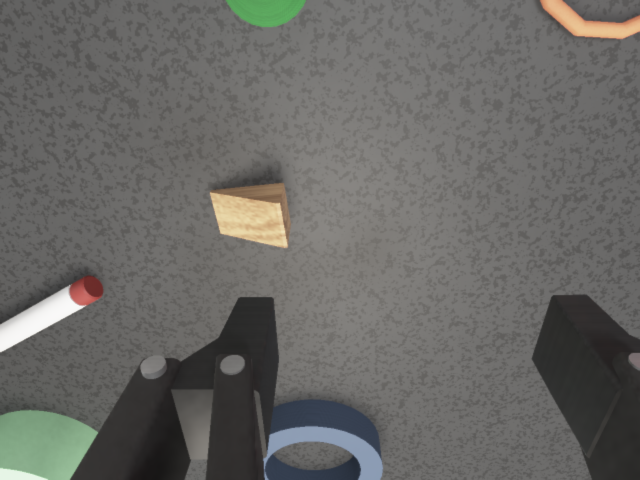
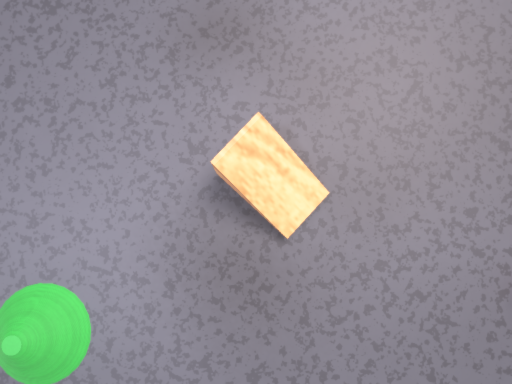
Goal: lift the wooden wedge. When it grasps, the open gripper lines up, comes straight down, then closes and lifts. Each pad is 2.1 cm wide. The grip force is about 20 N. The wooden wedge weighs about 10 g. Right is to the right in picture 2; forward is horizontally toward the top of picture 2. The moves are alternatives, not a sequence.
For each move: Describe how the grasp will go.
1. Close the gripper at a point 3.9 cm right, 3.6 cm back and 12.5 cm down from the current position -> The fingers miss it, and close on air.
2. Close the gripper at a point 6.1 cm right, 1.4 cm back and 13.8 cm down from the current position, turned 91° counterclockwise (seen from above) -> It's held firmly, and lifts cleanly.
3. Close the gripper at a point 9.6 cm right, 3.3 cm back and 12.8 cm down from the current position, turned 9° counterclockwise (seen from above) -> A finger hits the wooden wedge on the way in.
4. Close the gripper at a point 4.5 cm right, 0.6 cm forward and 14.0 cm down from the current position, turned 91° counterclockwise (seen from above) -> The fingers miss it, and close on air.
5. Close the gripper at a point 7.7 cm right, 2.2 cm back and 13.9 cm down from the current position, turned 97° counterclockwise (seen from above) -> It's held firmly, and lifts cleanly.
